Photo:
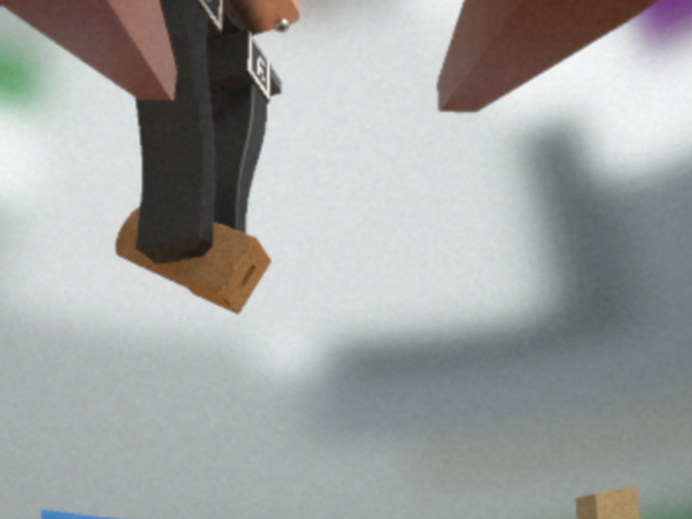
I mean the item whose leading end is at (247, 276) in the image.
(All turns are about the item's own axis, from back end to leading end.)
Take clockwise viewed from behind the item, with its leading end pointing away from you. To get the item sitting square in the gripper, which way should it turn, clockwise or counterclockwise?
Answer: Clockwise
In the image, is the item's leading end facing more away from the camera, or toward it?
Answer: Toward
